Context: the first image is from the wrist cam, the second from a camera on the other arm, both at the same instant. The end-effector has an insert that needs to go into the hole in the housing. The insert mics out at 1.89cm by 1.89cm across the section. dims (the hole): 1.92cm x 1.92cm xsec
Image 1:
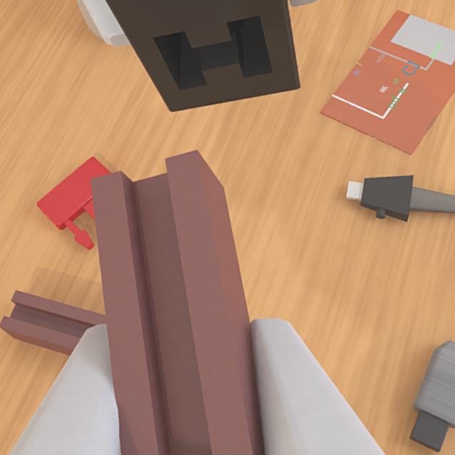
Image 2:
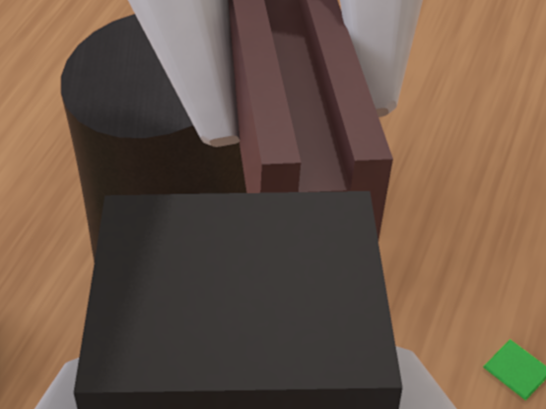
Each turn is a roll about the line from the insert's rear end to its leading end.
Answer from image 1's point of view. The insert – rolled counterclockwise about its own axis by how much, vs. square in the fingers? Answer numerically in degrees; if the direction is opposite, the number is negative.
16

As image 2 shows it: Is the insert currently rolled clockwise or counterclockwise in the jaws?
clockwise

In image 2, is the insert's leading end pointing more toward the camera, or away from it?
toward

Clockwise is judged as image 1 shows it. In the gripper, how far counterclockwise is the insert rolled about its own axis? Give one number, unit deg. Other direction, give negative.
16

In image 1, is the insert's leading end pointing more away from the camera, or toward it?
away
